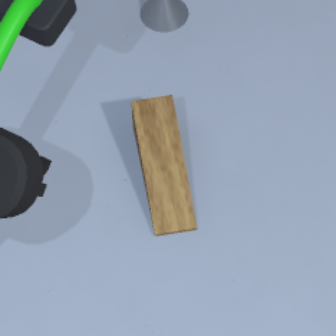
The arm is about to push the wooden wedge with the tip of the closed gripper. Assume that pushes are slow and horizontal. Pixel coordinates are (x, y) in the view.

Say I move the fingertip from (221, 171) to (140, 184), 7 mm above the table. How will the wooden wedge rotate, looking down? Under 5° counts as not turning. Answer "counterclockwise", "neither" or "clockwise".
clockwise
